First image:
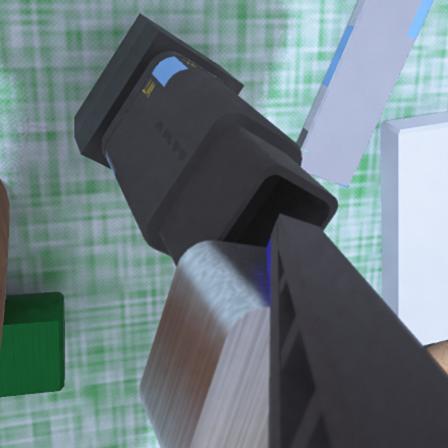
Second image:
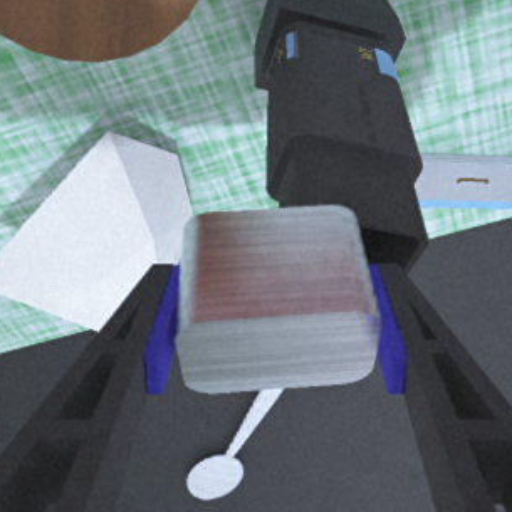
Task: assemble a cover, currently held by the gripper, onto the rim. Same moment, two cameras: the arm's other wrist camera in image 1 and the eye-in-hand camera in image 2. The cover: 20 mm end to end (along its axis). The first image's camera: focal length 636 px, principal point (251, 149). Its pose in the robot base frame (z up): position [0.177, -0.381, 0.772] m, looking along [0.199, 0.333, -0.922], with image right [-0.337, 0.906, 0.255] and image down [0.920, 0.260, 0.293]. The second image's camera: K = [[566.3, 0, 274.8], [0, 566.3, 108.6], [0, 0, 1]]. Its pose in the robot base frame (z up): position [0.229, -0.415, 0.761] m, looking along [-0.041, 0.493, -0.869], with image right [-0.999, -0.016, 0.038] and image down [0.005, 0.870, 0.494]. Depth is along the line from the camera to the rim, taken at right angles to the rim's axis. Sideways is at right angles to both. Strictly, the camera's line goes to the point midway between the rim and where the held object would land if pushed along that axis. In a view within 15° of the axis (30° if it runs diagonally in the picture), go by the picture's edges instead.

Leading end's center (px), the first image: (219, 329)
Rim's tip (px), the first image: (265, 245)
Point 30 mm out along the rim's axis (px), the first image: (363, 370)
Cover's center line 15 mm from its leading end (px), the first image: (258, 387)
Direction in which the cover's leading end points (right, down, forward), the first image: [-0.41, -0.30, 0.86]
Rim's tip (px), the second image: (352, 252)
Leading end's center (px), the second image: (270, 247)
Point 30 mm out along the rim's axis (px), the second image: (375, 426)
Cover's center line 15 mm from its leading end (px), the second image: (277, 325)
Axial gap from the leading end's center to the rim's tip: 1.3 mm
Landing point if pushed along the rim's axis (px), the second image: (270, 241)
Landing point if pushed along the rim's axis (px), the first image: (216, 324)
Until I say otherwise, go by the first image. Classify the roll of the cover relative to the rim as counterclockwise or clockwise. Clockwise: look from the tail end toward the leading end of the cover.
Counterclockwise
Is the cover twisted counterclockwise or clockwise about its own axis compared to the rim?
Counterclockwise
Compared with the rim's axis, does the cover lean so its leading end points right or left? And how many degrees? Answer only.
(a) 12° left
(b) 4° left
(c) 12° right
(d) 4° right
b
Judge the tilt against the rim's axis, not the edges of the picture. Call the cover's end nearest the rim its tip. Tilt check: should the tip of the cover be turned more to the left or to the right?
right
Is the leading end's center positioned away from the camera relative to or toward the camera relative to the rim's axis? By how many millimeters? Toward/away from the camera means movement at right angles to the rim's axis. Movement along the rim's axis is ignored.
Away, 7.7 mm
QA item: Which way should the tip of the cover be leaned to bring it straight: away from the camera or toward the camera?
The tip should be leaned 2° toward the camera.
